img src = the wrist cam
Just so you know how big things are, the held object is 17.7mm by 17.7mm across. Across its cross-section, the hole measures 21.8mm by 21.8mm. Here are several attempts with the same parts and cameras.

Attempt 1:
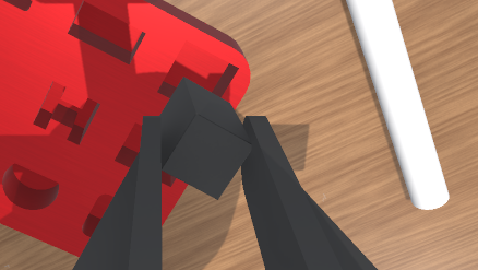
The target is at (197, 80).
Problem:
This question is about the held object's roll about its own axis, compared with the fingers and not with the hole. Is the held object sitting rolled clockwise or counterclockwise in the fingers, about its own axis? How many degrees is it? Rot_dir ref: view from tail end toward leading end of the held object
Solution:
30° clockwise
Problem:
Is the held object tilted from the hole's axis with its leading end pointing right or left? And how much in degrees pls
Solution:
3° left
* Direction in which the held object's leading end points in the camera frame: [-0.04, -0.33, 0.94]
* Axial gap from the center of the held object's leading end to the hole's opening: 25.5 mm

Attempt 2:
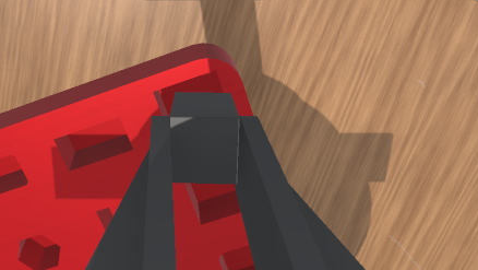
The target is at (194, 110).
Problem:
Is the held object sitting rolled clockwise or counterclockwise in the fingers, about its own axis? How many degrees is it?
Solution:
0°
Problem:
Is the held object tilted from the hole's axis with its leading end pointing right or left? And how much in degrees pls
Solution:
2° right
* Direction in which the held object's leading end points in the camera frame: [0.07, -0.23, 0.97]
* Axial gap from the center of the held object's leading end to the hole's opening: 6.6 mm

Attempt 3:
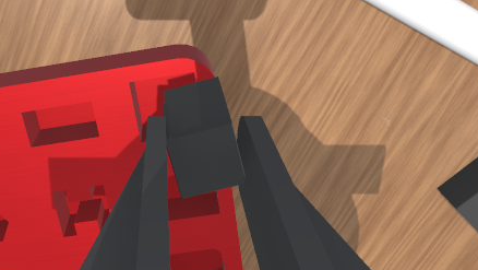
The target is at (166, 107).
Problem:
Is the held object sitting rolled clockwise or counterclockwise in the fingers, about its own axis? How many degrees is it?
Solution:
16° counterclockwise
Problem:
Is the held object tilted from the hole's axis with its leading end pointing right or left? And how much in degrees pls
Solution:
0°
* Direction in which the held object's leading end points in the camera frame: [0.01, -0.39, 0.92]
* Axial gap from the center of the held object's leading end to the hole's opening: 7.4 mm

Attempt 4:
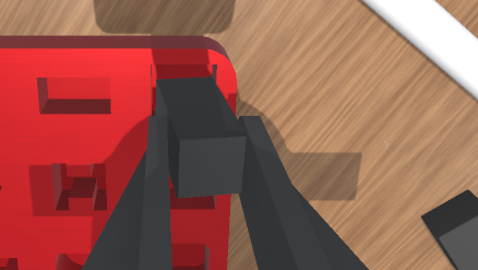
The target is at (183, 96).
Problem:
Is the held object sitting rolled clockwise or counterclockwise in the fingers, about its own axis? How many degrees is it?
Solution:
0°
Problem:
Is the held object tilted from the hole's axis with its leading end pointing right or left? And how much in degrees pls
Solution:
8° left
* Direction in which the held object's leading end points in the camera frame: [-0.15, -0.47, 0.87]
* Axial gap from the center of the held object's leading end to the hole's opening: 9.8 mm

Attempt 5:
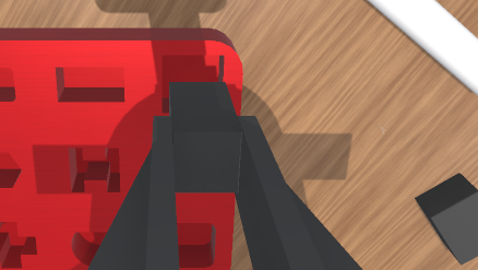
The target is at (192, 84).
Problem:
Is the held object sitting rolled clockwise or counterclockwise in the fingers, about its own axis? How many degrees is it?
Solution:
0°
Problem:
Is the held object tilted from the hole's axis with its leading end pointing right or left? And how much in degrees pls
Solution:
0°
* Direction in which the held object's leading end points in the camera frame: [0.00, -0.40, 0.92]
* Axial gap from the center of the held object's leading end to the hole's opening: 22.9 mm

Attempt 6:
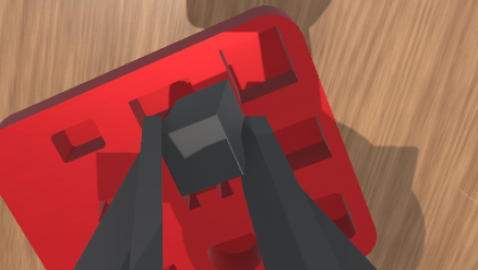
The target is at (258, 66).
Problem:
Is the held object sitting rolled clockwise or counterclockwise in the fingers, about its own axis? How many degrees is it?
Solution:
25° counterclockwise
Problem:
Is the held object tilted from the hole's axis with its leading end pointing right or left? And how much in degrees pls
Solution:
6° right
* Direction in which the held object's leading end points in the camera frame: [0.19, -0.32, 0.93]
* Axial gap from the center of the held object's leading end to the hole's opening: 24.6 mm

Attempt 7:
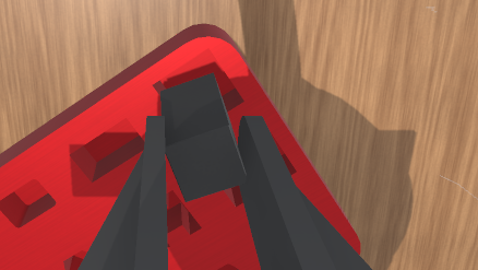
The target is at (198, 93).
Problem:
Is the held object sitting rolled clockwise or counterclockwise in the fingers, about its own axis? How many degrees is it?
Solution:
20° counterclockwise
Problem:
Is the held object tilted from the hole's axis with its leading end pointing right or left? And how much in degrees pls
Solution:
1° left
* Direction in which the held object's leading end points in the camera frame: [-0.01, -0.43, 0.90]
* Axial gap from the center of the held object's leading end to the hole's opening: 4.8 mm

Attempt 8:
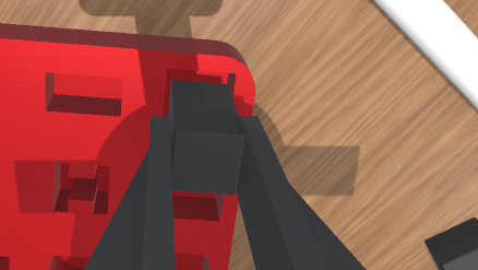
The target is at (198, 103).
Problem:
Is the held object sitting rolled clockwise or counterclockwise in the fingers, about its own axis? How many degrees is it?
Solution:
5° clockwise
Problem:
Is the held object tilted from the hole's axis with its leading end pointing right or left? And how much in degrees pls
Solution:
0°
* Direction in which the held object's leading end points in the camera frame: [0.00, -0.40, 0.92]
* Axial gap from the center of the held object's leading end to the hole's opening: 0.2 mm
